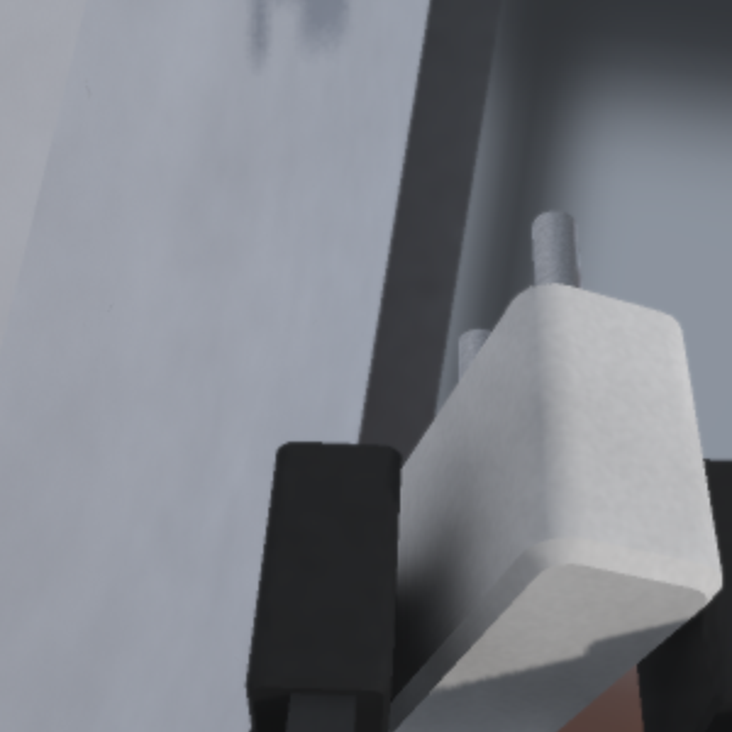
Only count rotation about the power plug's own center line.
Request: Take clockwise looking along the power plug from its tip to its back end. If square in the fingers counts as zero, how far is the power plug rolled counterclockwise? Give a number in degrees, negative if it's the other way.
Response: 18
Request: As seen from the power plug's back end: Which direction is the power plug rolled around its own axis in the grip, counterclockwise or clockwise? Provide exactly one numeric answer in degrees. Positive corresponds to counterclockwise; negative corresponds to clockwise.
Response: -18
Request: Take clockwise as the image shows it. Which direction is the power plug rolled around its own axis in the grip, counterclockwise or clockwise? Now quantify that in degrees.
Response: Clockwise, 18°
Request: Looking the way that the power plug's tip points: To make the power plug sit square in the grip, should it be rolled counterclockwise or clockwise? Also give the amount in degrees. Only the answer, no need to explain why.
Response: Counterclockwise, 18°
